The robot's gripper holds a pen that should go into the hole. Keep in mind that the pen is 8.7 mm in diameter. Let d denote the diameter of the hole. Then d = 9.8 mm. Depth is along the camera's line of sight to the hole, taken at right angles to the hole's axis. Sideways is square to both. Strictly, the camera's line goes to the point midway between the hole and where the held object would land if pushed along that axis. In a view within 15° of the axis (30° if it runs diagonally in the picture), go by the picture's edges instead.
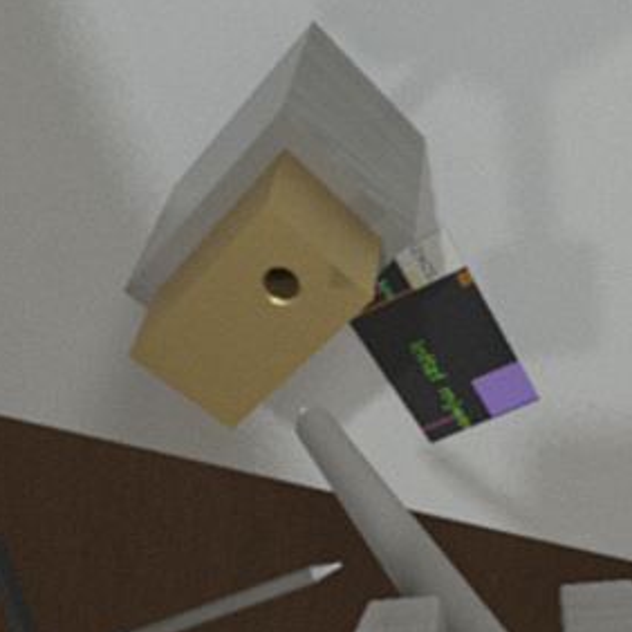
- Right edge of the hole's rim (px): (298, 291)
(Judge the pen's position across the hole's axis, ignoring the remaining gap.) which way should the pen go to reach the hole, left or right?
left
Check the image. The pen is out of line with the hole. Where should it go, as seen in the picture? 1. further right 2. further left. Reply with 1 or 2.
2
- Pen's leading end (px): (302, 409)
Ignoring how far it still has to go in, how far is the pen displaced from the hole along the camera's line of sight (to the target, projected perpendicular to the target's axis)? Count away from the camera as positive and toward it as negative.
-6.6 mm
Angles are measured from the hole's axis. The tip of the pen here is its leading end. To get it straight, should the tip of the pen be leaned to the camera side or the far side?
Lean it 26° to the camera side.
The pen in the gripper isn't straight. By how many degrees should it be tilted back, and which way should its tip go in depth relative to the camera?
26°, tip toward the camera
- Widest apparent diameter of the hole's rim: 38 px
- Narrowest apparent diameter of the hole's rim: 31 px
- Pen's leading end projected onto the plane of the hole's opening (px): (330, 278)
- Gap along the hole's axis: 59.5 mm
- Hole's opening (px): (281, 285)
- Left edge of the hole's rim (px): (263, 279)
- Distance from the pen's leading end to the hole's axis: 13.7 mm
